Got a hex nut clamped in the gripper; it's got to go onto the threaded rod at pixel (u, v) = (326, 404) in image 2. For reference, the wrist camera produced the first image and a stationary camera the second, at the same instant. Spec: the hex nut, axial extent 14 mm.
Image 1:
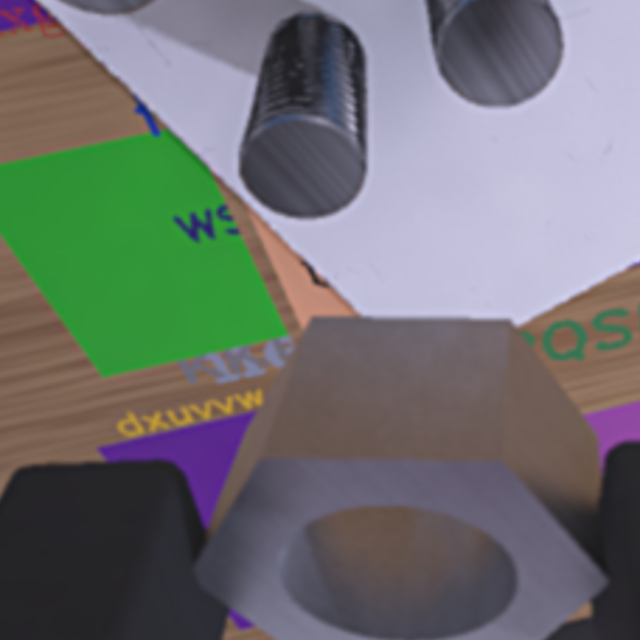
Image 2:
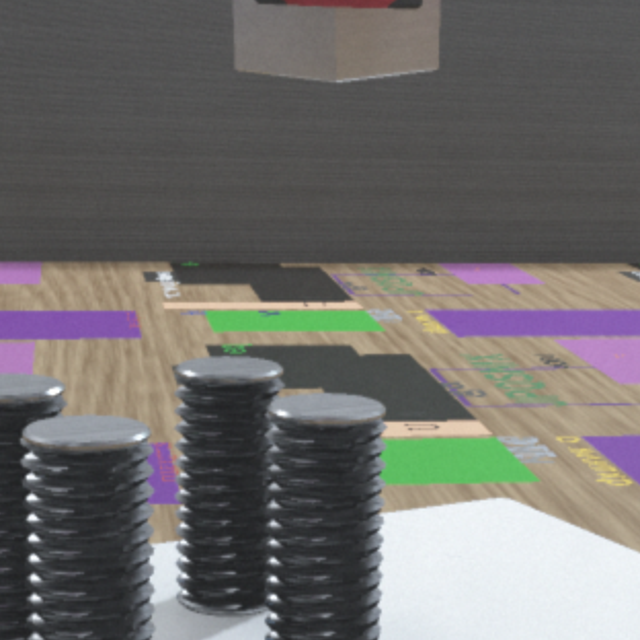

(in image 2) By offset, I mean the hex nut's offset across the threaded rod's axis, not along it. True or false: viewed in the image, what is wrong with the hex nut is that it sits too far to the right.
True

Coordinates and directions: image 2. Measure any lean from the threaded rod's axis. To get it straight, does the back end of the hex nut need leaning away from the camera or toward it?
Away from the camera

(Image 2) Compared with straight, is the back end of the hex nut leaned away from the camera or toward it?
Toward the camera

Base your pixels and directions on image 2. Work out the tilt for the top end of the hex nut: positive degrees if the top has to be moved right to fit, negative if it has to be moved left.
+2°

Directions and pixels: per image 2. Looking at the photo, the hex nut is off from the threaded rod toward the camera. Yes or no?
No

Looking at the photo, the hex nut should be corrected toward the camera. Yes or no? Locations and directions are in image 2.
Yes
